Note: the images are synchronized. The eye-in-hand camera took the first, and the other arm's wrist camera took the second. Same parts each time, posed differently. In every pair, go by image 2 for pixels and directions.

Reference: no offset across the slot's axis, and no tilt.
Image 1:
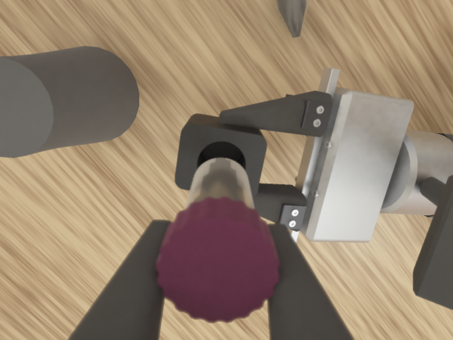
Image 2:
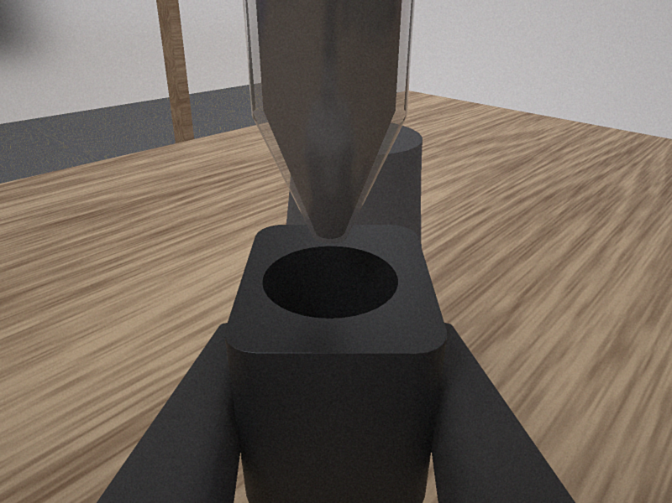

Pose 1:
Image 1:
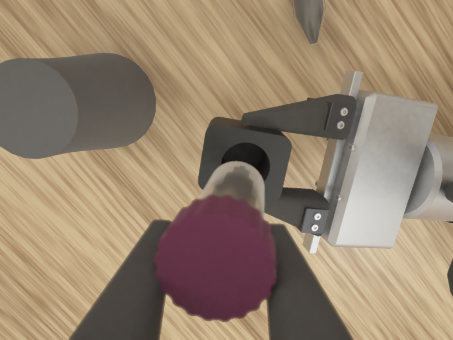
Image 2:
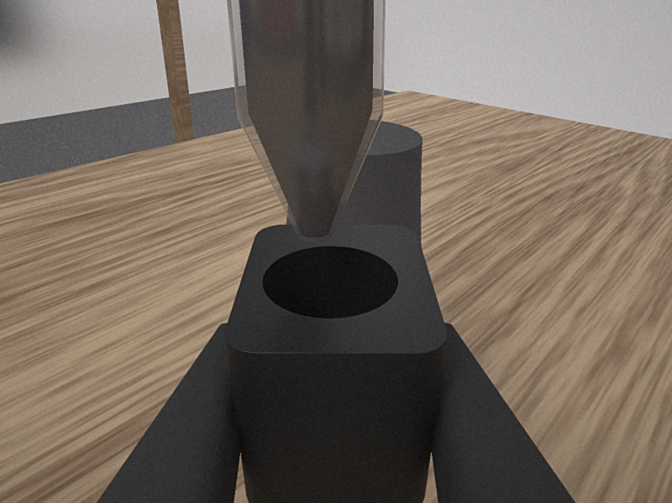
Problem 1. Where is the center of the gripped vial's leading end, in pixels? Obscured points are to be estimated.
(315, 236)

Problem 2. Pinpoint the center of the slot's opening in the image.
(330, 277)

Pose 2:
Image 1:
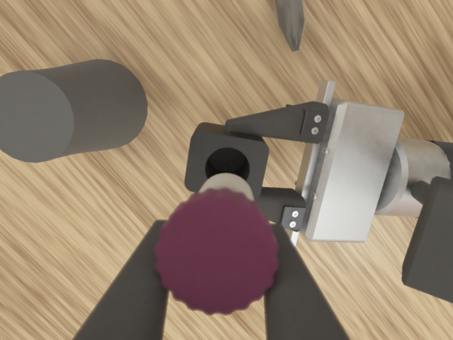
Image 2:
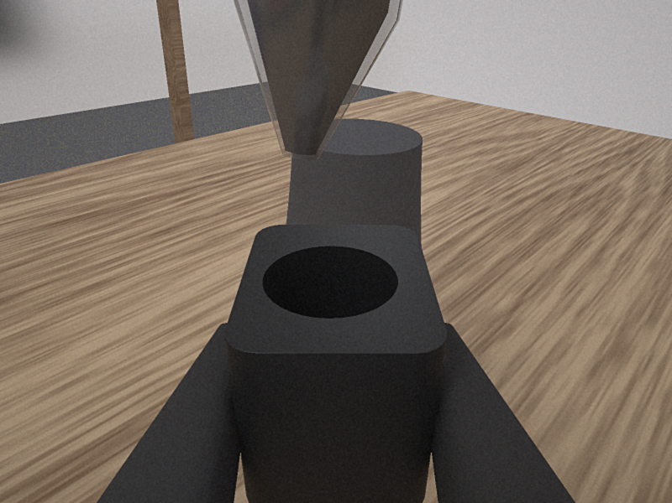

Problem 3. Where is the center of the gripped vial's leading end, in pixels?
(300, 154)

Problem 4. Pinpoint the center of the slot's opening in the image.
(330, 277)

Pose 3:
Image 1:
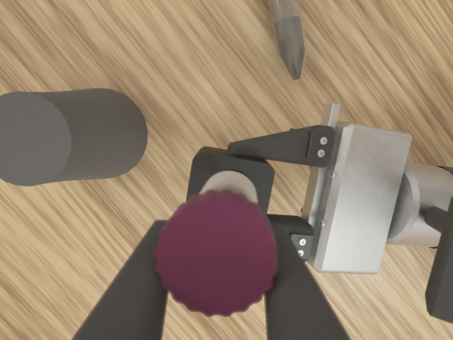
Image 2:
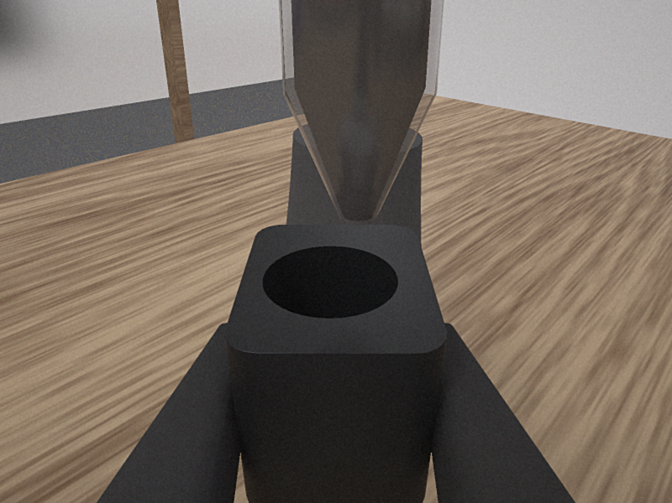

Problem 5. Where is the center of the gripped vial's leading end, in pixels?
(357, 219)

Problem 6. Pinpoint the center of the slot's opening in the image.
(330, 277)
